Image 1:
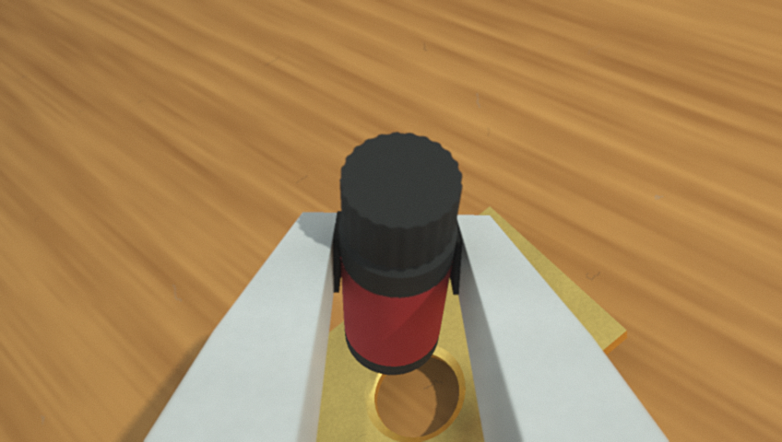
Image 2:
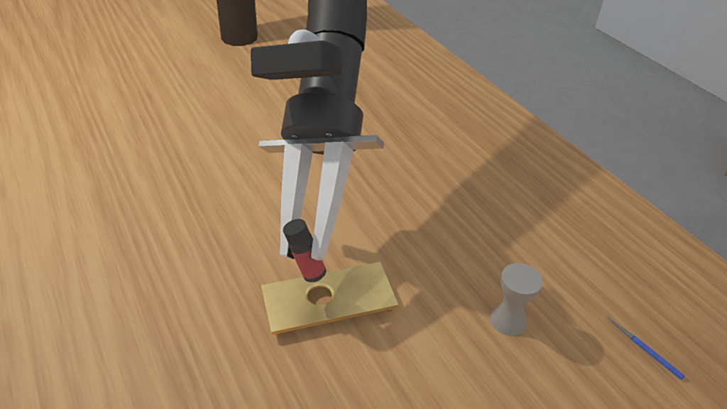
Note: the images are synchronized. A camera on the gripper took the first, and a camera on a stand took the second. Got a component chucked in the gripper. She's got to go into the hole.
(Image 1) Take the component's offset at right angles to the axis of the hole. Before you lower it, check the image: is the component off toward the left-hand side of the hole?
No
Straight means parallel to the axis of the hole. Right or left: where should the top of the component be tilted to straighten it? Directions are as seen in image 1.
left
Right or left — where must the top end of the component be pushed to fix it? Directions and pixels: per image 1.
It must be pushed to the left.
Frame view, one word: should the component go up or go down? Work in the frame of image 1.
down
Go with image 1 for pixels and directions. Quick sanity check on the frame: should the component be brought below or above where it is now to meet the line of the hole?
Below
